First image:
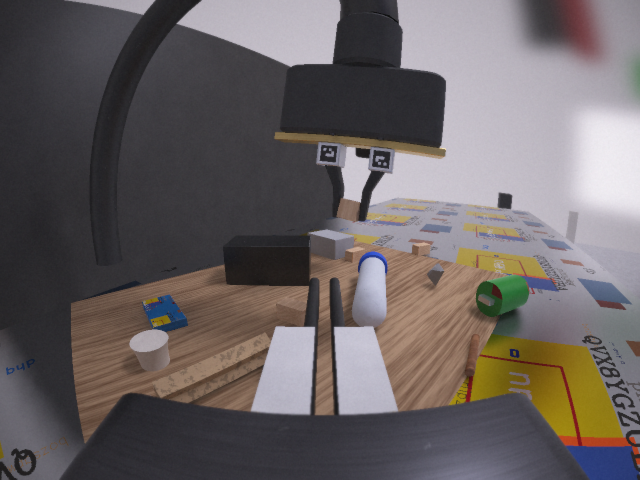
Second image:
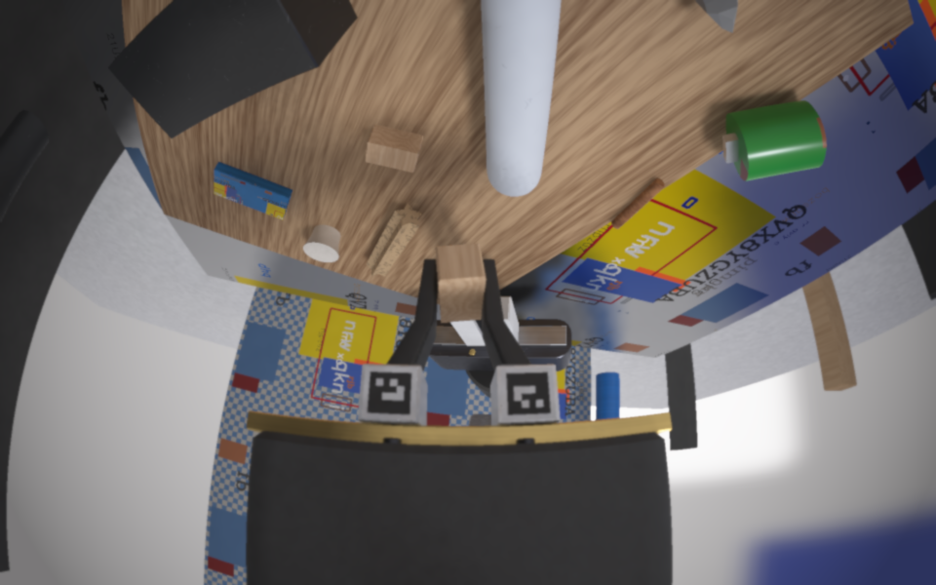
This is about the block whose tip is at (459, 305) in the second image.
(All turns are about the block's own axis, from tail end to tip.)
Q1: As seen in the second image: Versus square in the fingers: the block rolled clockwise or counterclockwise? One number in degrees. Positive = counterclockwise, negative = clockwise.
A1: 6.2
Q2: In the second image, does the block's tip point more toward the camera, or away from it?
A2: away
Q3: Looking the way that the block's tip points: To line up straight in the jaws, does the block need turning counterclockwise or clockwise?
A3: clockwise
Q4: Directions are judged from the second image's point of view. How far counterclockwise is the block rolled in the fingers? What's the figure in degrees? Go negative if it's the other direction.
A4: 6.2
